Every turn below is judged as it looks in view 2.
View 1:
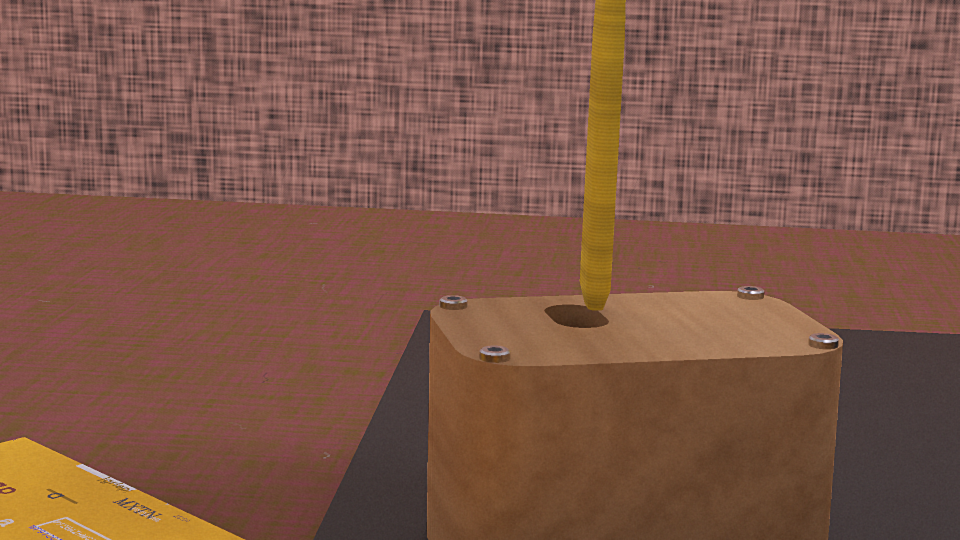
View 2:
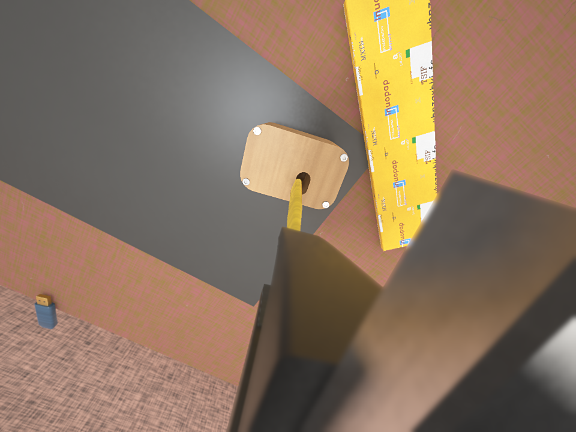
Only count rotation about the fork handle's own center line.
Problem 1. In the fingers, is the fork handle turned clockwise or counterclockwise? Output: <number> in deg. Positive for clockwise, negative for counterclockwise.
+6.8
